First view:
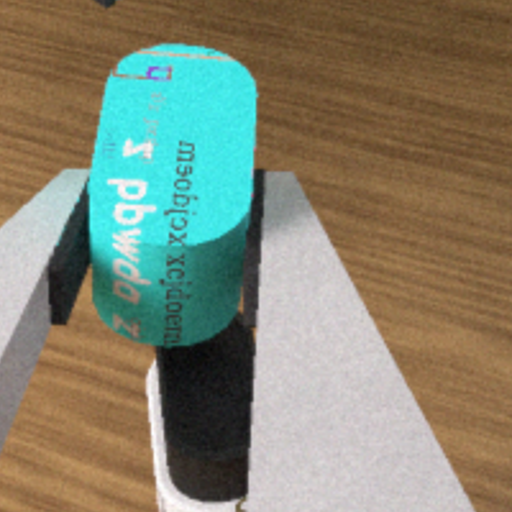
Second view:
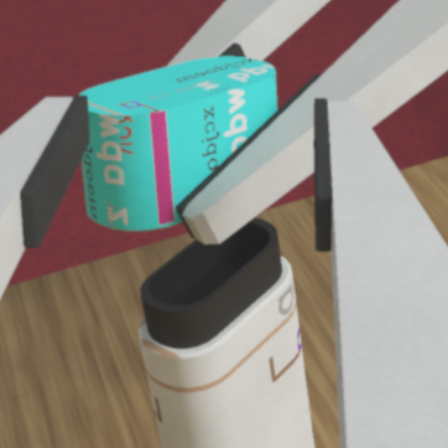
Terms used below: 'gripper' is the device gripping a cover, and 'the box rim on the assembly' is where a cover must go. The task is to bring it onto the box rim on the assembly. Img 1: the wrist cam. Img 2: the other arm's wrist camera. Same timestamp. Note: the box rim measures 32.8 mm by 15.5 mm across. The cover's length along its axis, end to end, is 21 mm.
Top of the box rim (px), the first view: (210, 376)
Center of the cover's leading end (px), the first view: (172, 240)
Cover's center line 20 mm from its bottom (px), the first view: (176, 141)
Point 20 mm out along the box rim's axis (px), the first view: (205, 275)
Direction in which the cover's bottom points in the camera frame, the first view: [-0.09, 0.71, 0.70]
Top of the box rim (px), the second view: (210, 261)
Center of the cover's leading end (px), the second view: (186, 192)
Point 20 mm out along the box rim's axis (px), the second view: (196, 175)
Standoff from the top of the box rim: 21 mm
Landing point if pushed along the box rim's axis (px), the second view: (202, 286)
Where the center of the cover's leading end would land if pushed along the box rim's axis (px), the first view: (180, 348)
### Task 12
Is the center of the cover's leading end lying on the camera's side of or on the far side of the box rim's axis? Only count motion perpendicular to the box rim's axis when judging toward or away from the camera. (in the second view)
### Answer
Camera's side
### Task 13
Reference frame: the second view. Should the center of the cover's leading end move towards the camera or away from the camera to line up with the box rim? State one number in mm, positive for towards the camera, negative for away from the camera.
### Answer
-8
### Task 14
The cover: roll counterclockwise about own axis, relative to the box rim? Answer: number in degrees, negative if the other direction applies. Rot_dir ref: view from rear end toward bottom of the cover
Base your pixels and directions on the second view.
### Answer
-10
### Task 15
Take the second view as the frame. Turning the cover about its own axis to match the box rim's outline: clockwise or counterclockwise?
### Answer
Counterclockwise
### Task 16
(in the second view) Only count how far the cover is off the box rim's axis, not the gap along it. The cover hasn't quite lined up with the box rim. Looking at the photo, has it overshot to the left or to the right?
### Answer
It has overshot to the left.
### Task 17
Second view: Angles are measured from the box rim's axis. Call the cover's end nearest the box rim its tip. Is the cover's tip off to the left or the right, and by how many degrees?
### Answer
The left, 5°
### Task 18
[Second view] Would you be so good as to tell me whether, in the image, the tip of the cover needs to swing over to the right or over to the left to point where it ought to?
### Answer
It needs to swing 5° over to the right.
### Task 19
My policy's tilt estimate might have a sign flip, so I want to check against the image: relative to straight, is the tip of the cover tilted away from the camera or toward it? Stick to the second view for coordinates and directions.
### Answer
The tip is tilted toward the camera.
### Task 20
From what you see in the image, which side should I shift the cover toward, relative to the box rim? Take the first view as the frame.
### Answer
The right
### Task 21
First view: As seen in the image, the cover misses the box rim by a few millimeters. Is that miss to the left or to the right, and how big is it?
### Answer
To the left, 4 mm
